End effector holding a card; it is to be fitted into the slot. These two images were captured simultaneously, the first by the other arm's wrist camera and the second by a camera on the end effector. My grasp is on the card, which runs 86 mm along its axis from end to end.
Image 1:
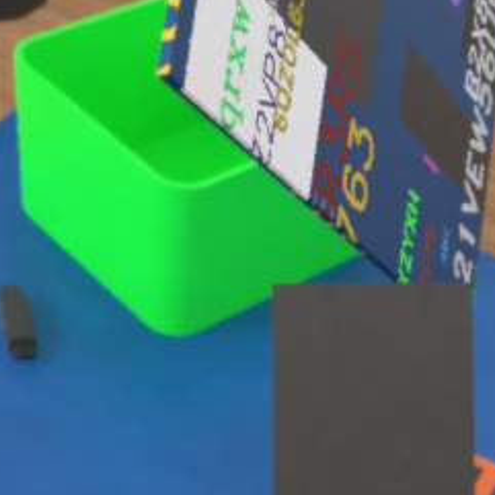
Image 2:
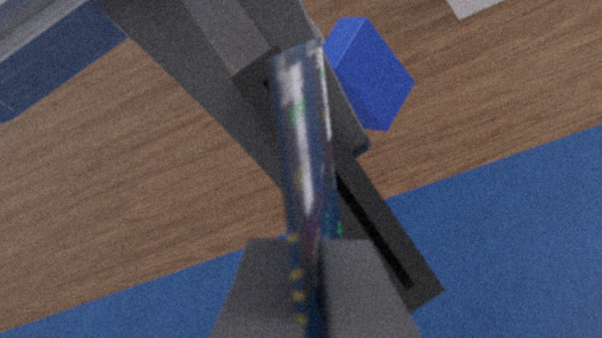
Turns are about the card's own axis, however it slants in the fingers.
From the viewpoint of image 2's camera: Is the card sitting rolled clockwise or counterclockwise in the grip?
Counterclockwise
